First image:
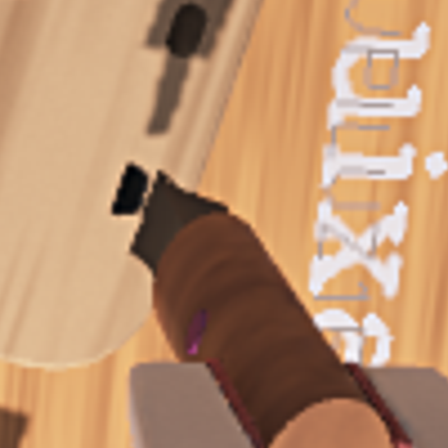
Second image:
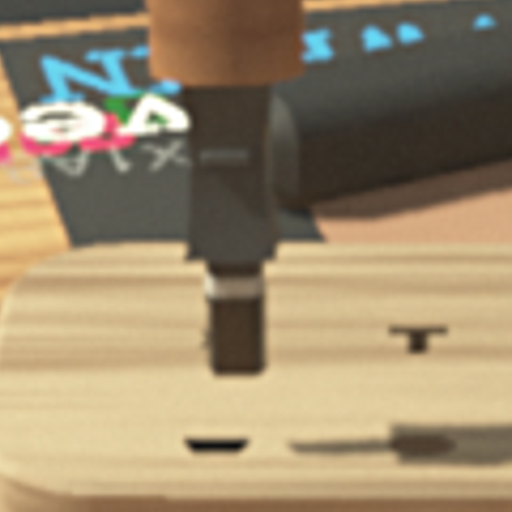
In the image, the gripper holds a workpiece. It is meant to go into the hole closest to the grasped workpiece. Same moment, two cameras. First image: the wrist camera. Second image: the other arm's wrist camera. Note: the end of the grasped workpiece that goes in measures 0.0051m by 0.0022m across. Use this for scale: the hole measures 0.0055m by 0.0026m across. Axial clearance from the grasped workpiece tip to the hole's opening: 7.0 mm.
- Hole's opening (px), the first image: [131, 191]
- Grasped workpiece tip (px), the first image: [158, 195]
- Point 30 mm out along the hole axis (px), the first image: [225, 290]
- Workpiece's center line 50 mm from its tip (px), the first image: [260, 372]
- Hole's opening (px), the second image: [216, 445]
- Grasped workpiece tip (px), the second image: [236, 373]
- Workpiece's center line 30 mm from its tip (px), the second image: [226, 28]
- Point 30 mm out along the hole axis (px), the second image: [210, 123]
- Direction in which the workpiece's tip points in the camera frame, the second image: [0.03, 0.95, 0.32]
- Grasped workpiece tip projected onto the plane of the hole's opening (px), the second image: [238, 446]
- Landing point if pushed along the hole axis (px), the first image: [138, 175]
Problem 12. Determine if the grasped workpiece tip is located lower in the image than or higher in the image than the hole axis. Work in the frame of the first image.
Higher
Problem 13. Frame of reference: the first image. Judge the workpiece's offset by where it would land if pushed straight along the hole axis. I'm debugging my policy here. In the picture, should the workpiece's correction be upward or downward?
Downward
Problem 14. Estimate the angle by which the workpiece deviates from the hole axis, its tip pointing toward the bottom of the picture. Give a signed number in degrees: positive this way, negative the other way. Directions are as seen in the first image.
+1
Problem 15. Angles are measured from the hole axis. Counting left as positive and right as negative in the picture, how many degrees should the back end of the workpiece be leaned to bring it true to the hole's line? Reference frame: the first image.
-8°
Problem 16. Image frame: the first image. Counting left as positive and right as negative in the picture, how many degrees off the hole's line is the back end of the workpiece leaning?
8°
